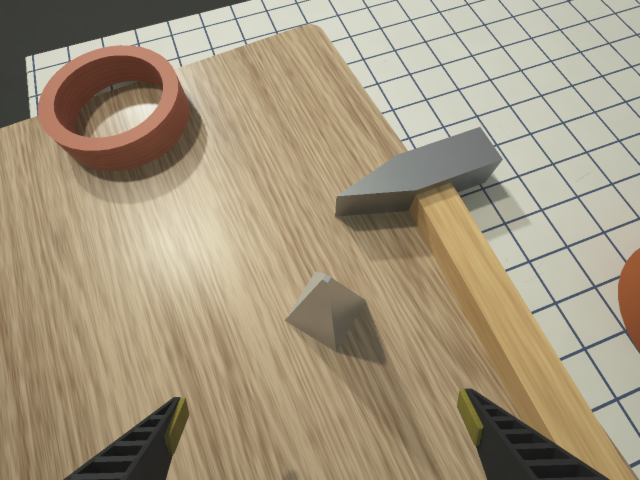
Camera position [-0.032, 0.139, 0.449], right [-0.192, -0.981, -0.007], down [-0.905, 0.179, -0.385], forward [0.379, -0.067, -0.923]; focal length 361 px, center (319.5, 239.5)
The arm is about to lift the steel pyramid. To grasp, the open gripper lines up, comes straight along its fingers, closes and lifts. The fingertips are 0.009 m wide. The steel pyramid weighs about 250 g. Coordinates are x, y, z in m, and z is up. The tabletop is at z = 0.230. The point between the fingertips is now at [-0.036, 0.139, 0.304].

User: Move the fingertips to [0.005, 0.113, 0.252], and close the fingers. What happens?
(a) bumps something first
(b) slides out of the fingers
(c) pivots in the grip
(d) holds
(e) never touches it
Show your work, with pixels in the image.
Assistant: Open fingertips: [264, 312] and [444, 307]
Their height above the table: 0.022 m
Way in: clear.
The fingers overlap it by 0.015 m from their tips.
They meet a corner or a slope.
That's too steep for friction to hold.
Answer: b
